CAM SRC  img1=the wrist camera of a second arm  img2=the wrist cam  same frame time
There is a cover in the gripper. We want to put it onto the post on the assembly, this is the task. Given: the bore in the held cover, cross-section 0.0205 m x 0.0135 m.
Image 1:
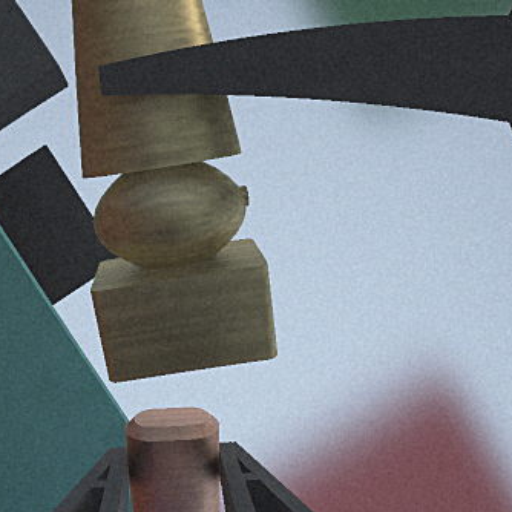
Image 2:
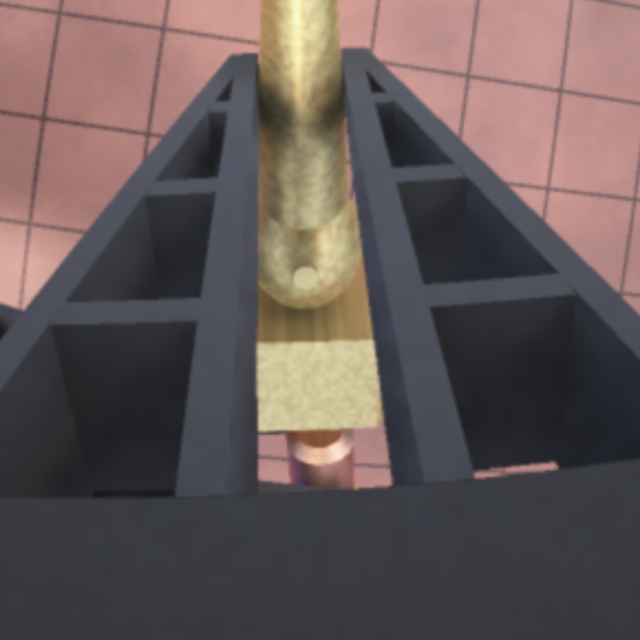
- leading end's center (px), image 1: (191, 348)
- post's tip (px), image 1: (171, 416)
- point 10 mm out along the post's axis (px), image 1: (169, 371)
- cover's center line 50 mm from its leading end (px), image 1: (148, 80)
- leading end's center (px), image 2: (306, 373)
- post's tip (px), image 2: (318, 417)
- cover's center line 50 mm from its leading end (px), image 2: (300, 90)
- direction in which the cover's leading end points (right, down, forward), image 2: [0.00, 0.94, 0.35]
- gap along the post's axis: 15 mm
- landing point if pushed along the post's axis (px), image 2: (310, 435)
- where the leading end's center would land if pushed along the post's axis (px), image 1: (193, 419)

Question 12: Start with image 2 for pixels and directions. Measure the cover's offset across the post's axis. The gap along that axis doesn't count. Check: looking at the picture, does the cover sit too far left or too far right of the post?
Too far left

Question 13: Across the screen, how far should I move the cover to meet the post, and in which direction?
2 mm to the right

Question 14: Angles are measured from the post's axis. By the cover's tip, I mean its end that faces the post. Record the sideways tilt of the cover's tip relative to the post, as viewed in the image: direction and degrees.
Left, 2°

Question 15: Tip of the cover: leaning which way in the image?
Left

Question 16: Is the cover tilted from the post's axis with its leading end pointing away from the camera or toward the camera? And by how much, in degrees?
toward, 7 deg

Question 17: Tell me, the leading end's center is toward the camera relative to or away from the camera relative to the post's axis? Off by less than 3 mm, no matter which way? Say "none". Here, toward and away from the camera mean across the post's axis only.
toward

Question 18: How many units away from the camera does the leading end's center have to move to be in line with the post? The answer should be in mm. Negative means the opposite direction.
4

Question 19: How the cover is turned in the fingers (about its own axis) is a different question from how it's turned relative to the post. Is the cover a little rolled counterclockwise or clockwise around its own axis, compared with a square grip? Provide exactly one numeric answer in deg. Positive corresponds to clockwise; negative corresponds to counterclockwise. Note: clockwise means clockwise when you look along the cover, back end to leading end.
0

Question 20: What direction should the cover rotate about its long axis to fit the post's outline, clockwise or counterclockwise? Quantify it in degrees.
0 deg
